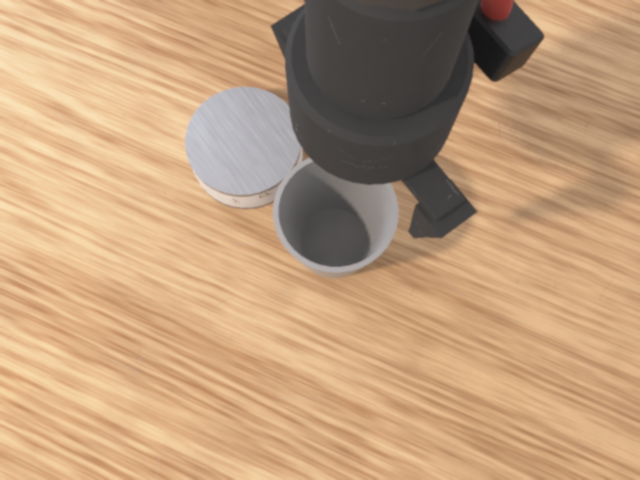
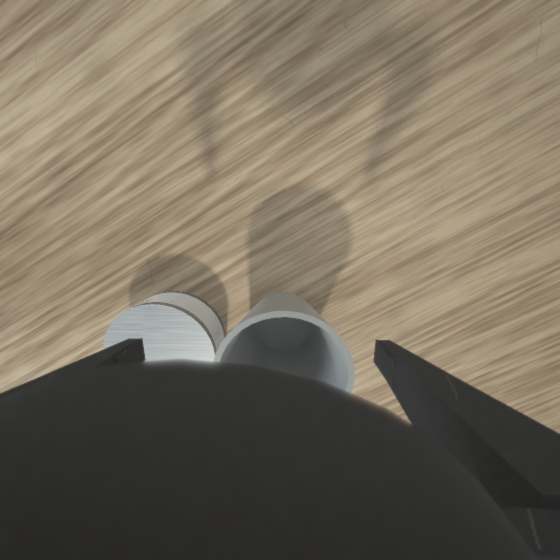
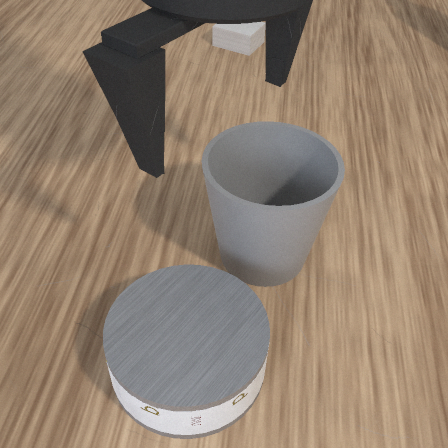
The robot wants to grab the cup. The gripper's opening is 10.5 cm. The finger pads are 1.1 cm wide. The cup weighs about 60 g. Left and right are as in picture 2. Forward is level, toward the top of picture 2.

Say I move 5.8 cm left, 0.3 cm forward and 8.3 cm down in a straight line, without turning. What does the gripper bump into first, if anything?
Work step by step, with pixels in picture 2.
Path of the gripper's tip: (259, 349) to (196, 291)
Height above the table: 9.8 cm to 1.5 cm
After 2.5 cm, a finger hits the cup at (333, 338).
Answer: The cup
